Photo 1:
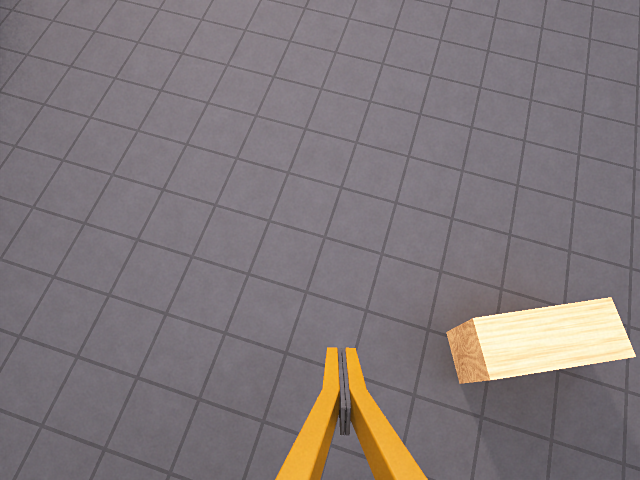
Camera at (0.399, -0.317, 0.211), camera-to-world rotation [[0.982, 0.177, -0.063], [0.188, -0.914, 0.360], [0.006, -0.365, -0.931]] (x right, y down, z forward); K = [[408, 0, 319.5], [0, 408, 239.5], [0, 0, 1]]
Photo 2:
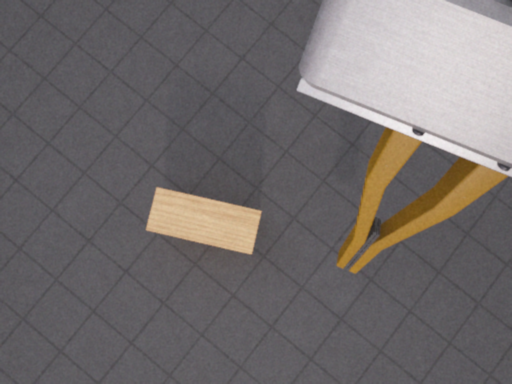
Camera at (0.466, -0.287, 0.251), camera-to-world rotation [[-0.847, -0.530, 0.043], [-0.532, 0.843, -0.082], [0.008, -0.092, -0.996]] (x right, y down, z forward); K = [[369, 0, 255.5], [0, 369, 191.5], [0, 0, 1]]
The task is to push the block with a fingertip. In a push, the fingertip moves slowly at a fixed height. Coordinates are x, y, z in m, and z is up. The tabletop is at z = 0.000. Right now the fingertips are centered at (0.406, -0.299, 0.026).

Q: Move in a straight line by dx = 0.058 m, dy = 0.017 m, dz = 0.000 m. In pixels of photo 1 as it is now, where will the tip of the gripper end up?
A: (476, 345)

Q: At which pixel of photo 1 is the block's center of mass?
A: (530, 343)

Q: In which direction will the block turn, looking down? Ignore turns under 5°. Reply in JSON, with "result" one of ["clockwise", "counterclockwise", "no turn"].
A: {"result": "no turn"}
